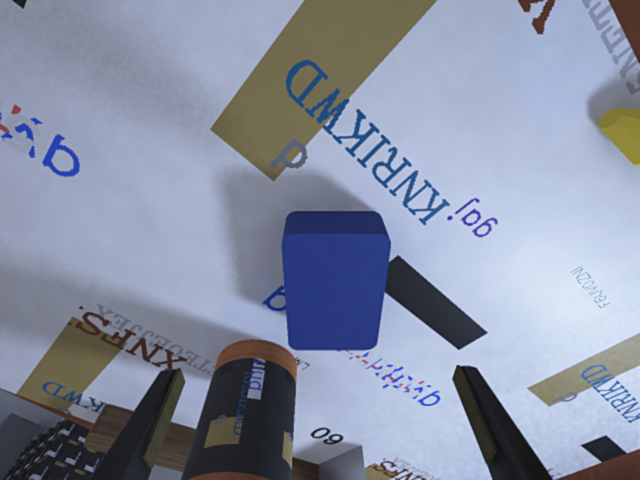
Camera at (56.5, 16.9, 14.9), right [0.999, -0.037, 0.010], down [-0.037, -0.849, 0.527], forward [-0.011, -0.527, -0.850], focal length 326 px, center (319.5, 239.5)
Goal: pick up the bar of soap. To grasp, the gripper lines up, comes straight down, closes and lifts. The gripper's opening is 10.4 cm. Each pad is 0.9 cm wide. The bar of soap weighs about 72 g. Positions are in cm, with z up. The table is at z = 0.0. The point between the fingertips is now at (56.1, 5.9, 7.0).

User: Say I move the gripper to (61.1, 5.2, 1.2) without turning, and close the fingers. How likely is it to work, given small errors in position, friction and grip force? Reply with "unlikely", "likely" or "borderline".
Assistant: unlikely

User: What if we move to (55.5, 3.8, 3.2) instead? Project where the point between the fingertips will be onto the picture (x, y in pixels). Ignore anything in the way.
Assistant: (308, 337)

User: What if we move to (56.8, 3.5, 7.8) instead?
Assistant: (337, 429)

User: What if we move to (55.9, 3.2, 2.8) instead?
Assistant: (316, 338)
